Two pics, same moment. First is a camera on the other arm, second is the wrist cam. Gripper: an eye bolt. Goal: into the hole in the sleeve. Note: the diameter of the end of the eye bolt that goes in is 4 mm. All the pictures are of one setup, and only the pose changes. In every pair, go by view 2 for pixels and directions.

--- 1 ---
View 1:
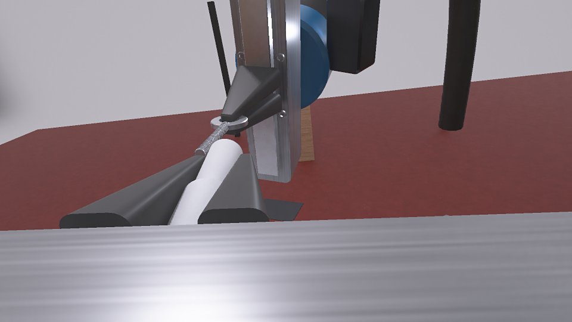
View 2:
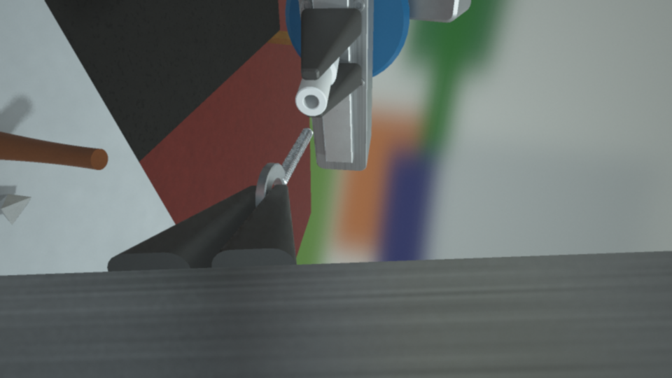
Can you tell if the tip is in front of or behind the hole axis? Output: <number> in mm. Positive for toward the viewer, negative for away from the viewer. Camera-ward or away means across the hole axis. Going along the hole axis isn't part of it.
-10
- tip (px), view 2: [307, 132]
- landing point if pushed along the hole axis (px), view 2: [308, 127]
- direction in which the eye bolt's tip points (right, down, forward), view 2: [0.18, -0.57, 0.80]
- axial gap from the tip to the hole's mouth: 3 mm

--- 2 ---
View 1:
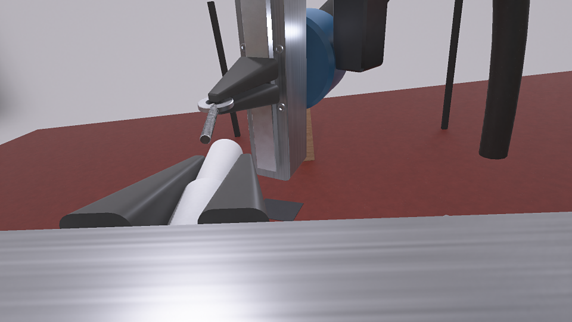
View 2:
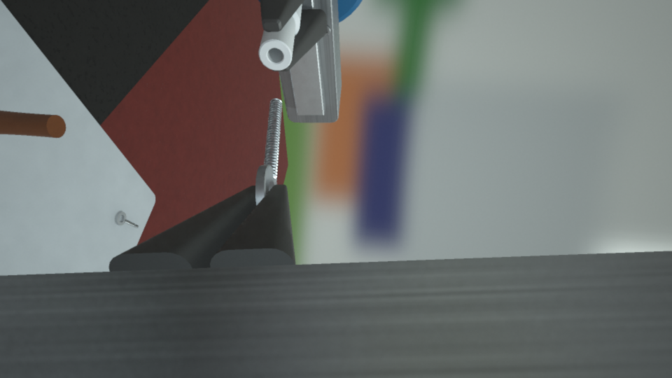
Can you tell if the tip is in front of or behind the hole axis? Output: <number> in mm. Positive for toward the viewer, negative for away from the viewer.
-9
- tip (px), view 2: [276, 102]
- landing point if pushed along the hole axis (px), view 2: [279, 82]
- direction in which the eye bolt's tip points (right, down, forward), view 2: [-0.05, -0.82, 0.58]
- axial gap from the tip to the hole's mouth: 12 mm

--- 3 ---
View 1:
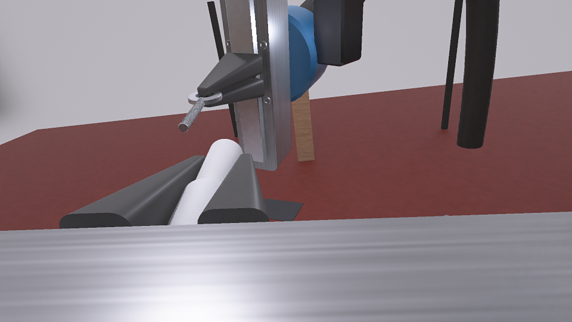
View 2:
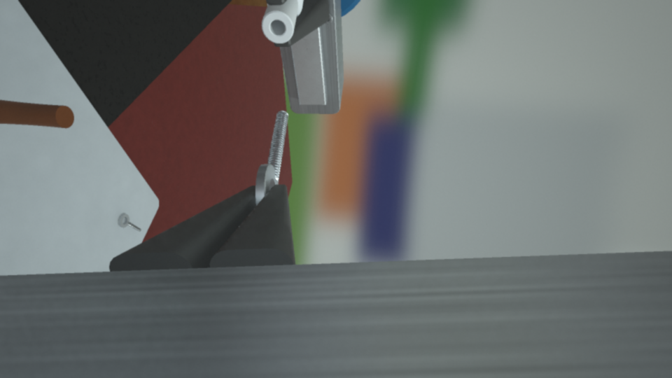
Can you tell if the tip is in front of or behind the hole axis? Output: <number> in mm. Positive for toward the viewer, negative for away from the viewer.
-19
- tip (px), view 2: [282, 115]
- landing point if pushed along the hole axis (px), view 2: [288, 83]
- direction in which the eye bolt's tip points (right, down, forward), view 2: [-0.01, -0.72, 0.69]
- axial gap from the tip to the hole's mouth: 21 mm

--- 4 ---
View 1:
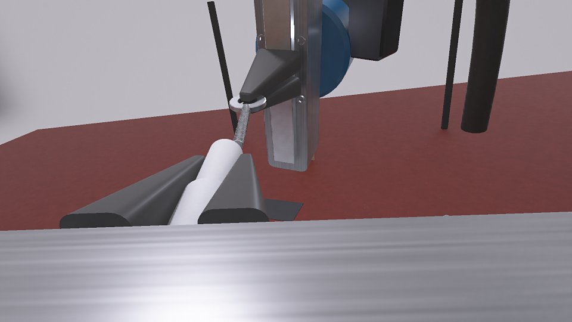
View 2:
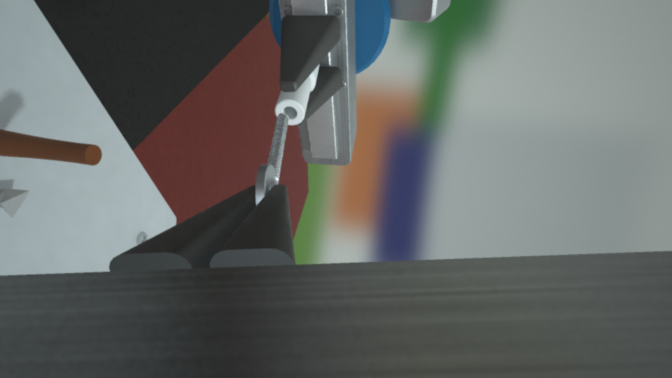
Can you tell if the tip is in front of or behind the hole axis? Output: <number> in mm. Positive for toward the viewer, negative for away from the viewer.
2
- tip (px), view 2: [283, 117]
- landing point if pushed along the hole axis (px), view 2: [286, 106]
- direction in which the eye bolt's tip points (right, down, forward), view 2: [-0.01, -0.70, 0.71]
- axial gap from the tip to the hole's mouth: 7 mm
